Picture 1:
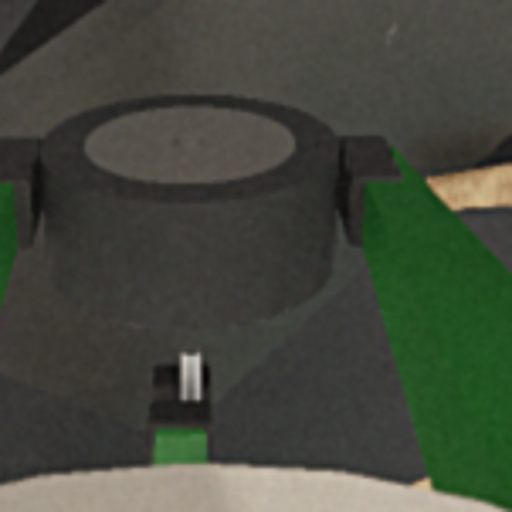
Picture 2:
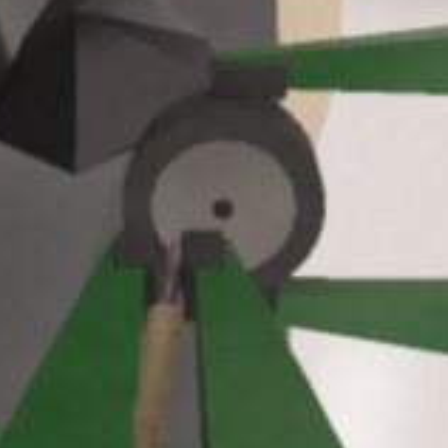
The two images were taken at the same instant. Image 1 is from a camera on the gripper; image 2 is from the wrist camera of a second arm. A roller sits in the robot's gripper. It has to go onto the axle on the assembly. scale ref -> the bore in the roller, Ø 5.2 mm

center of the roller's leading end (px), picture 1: (191, 257)
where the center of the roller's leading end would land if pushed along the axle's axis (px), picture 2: (219, 248)

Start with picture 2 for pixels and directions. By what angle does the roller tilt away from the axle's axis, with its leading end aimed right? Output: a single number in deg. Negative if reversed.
1

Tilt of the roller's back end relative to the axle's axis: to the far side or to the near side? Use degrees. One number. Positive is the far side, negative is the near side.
-1
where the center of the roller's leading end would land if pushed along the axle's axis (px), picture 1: (192, 379)
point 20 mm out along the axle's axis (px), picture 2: (183, 213)
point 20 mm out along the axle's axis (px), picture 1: (190, 255)
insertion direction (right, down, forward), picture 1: [0.00, 0.94, 0.34]
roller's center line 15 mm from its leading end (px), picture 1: (190, 177)
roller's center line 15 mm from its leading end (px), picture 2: (224, 188)
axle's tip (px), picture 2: (177, 246)
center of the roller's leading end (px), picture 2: (223, 209)
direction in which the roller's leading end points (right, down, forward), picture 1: [0.01, 0.95, 0.32]
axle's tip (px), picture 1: (191, 350)

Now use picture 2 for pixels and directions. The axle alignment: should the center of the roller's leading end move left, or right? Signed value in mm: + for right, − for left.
-9.1

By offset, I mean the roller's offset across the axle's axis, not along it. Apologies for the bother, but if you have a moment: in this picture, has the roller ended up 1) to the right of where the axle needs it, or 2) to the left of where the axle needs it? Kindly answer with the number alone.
1

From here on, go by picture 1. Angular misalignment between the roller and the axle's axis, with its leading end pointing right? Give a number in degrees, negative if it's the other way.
1

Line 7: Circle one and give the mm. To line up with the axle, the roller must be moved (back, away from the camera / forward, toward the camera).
Back, away from the camera, 9.2 mm

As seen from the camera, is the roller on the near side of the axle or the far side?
near
